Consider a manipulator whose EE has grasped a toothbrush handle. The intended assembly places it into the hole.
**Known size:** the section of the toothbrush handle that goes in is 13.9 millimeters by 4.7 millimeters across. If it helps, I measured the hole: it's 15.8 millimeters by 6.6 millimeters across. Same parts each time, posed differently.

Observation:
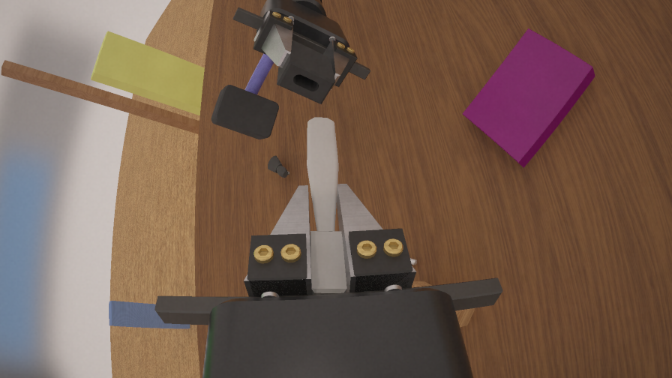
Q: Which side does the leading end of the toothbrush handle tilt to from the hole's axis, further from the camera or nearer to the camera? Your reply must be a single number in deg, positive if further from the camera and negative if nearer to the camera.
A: 0

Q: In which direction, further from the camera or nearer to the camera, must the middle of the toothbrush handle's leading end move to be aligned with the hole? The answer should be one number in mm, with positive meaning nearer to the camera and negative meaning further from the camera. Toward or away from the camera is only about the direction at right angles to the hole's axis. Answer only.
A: 8

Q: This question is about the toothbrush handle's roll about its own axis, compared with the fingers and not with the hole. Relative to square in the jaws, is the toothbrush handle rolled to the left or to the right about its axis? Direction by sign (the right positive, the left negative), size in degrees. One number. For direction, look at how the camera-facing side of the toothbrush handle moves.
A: 4

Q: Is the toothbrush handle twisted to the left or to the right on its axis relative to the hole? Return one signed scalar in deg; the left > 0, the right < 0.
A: 26

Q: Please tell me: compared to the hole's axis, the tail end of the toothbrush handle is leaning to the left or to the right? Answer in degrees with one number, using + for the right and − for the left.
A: -2
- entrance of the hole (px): (306, 83)
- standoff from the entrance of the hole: 29 mm

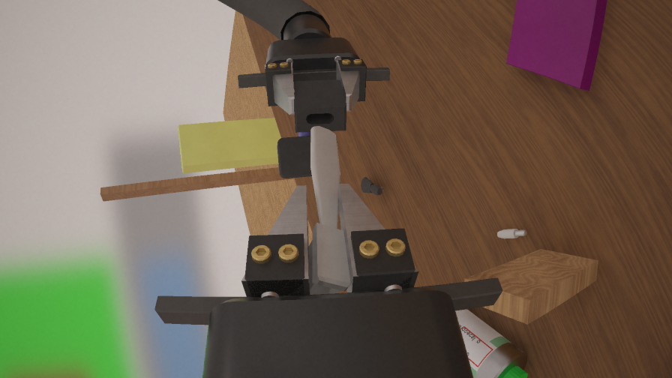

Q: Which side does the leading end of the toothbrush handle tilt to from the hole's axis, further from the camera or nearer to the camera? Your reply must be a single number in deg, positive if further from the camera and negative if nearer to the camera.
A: 2

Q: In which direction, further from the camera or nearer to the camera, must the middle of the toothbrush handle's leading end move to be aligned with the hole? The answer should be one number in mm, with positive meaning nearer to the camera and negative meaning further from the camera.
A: -1

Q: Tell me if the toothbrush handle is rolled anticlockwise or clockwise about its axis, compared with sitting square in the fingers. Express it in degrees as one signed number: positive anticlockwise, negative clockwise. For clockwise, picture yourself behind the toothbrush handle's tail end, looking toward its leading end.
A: -24

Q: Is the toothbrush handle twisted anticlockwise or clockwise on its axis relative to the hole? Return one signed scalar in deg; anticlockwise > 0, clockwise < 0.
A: -24

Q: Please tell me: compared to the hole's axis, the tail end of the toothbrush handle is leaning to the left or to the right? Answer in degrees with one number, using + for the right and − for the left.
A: -1
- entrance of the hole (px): (320, 118)
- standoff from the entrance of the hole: 16 mm

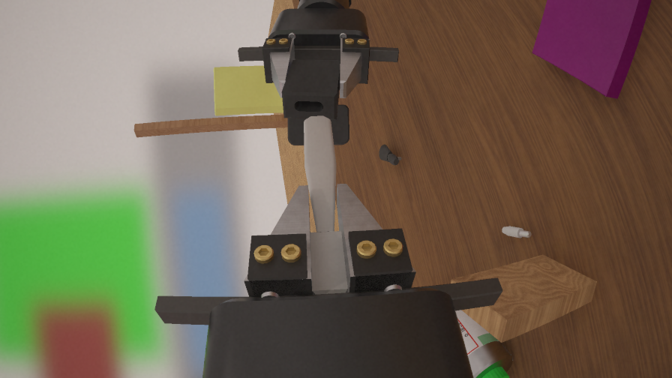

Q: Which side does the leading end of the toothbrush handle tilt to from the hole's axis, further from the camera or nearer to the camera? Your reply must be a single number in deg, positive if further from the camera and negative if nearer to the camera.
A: 5

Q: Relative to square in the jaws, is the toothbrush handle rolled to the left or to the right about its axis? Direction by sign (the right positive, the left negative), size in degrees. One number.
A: 0

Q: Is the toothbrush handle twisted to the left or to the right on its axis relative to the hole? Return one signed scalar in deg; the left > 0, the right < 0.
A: 0

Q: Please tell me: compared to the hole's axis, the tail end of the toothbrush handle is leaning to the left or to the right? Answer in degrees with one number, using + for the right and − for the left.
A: 7
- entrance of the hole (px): (308, 106)
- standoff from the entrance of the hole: 10 mm

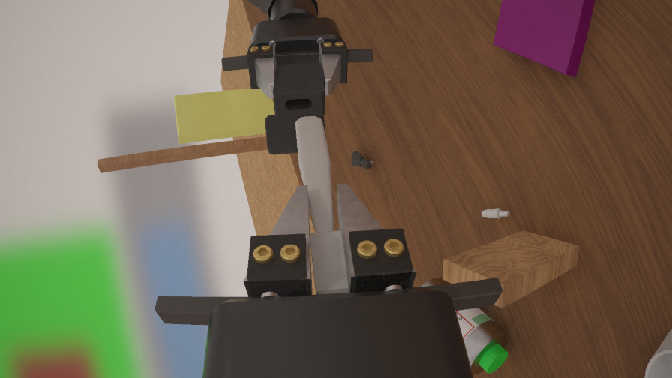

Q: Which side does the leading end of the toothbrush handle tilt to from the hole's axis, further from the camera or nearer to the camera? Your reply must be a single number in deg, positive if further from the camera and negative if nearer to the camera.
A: 0

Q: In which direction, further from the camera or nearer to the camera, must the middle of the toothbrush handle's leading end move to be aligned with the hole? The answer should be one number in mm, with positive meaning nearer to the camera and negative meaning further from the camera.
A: -4

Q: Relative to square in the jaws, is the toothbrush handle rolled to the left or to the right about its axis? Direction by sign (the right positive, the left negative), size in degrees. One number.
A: 0

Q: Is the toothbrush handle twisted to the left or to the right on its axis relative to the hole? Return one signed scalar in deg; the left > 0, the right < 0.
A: 0

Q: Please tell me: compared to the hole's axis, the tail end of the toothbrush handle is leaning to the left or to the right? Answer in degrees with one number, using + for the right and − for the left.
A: 3
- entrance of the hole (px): (298, 104)
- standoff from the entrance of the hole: 24 mm

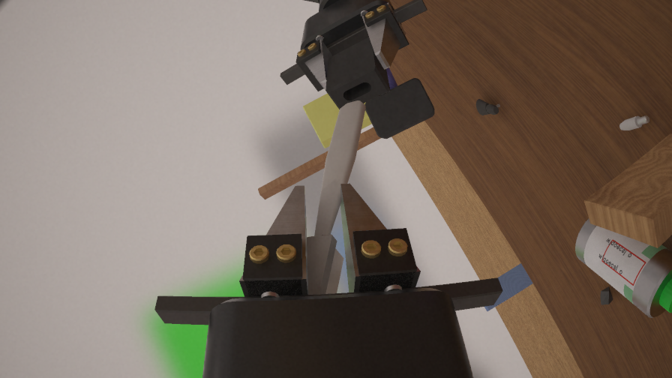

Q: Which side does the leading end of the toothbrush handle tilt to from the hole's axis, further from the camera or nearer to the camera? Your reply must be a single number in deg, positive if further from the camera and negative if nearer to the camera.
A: -5

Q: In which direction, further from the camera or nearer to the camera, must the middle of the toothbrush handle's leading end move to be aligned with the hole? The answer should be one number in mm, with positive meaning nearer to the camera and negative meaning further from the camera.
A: 1

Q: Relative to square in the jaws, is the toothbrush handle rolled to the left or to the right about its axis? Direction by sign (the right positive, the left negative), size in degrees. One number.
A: -27

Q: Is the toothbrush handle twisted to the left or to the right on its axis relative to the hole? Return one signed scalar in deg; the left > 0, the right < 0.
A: -6

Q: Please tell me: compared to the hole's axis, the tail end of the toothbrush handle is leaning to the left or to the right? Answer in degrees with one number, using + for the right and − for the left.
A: -9
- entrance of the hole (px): (357, 91)
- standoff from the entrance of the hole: 10 mm

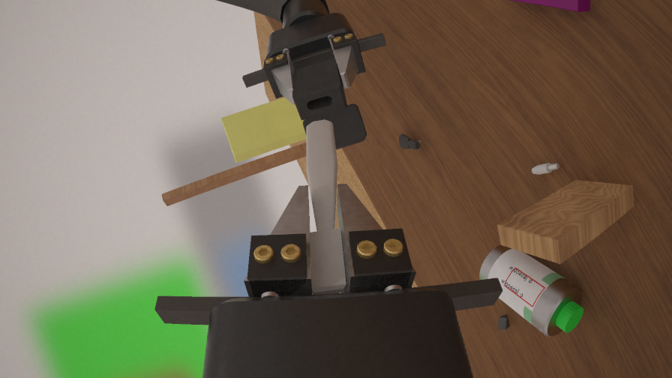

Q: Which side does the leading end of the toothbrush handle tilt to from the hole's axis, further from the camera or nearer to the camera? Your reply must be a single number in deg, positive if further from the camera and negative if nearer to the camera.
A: 3

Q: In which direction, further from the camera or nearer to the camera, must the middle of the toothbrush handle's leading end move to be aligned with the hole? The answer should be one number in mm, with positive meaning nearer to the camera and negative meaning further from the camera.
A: -5

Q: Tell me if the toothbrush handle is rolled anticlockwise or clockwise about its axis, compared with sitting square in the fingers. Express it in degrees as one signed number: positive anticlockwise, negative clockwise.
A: 9

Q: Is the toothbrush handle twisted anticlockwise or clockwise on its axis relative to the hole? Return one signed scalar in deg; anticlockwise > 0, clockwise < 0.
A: -7

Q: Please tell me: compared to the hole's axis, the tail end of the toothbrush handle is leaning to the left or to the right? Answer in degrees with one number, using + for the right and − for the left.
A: -1
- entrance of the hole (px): (319, 103)
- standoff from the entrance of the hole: 30 mm

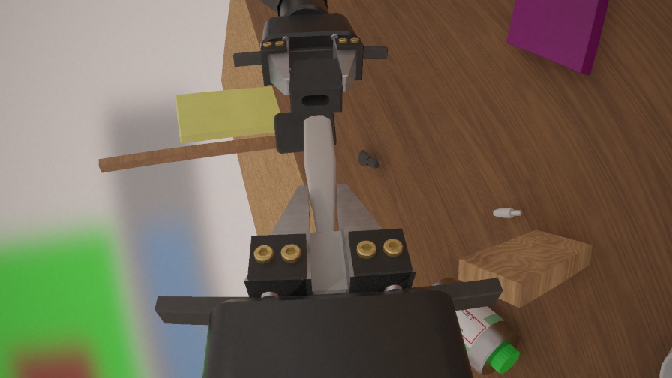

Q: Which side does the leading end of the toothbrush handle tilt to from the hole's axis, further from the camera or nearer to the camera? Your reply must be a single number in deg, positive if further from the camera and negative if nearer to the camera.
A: 0

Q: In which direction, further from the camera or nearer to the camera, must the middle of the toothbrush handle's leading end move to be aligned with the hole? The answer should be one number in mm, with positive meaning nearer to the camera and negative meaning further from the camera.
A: 0

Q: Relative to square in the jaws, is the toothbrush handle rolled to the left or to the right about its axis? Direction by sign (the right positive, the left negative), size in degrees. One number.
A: 0

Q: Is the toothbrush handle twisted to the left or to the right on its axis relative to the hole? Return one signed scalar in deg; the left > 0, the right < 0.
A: 0

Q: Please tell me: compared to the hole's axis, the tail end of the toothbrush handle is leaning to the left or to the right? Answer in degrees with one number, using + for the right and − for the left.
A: 0
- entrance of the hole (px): (315, 100)
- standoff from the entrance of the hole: 20 mm

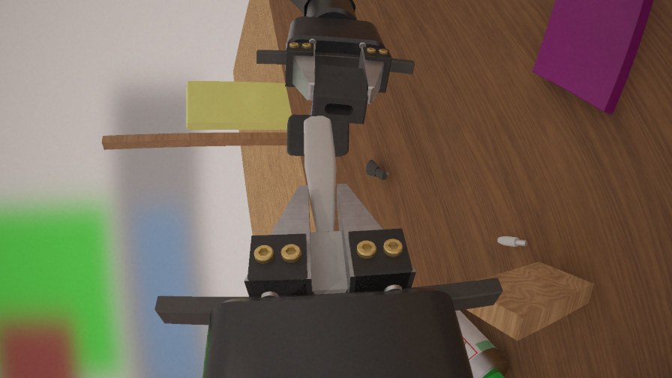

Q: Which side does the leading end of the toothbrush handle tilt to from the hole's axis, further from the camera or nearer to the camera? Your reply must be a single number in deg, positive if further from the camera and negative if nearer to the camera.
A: 0

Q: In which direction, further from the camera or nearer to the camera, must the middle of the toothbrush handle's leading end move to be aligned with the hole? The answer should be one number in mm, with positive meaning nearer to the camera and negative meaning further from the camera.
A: -1

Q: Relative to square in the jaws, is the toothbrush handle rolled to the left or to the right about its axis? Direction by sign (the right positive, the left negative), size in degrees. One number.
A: 0

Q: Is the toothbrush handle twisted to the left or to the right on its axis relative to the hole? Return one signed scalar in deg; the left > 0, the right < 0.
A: 5

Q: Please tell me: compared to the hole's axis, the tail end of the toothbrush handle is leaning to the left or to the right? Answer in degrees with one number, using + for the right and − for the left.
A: 4
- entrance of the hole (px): (338, 109)
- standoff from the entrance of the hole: 11 mm
